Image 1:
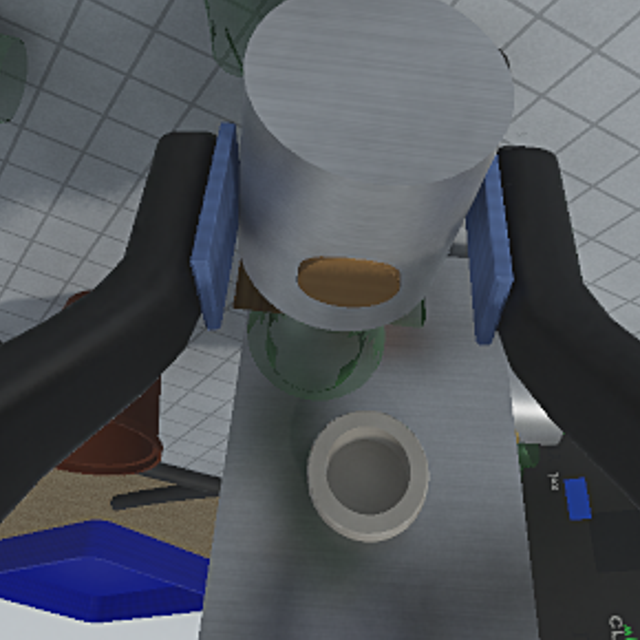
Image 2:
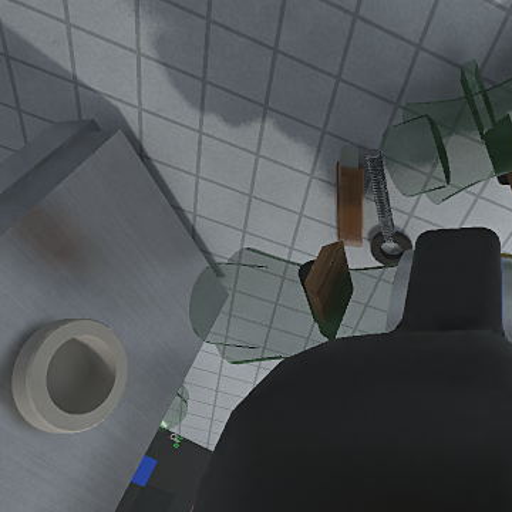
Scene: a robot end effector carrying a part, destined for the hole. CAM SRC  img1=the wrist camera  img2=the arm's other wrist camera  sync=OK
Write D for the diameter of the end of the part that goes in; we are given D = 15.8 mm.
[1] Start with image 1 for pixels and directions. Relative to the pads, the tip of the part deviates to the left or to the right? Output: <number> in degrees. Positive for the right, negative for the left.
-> -7
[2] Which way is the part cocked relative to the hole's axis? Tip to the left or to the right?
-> Left
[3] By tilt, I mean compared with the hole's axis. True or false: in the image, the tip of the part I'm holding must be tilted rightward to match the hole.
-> True
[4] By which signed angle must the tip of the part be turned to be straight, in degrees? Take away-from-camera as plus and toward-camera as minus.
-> -5°
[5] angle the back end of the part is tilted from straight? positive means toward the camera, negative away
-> +5°
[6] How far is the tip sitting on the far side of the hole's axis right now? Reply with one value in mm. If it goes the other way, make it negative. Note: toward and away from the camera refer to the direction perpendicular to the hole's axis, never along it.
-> +8.4
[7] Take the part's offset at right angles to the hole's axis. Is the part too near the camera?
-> No
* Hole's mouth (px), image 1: x=368, y=469
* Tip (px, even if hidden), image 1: x=312, y=346
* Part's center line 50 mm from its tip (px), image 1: x=354, y=177
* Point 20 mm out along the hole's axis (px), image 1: x=372, y=426
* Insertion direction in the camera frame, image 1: [0.00, 0.69, 0.72]
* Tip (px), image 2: x=214, y=302
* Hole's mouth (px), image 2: x=84, y=374
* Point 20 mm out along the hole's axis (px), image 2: x=172, y=372
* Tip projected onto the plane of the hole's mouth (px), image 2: x=73, y=308
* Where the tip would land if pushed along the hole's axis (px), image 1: x=314, y=421
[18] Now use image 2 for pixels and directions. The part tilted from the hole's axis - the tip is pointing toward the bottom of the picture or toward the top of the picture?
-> Up
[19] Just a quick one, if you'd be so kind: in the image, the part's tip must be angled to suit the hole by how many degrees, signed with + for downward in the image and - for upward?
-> +8°
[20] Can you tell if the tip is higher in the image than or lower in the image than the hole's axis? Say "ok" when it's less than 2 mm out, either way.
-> Higher
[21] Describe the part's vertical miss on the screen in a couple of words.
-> Too far up
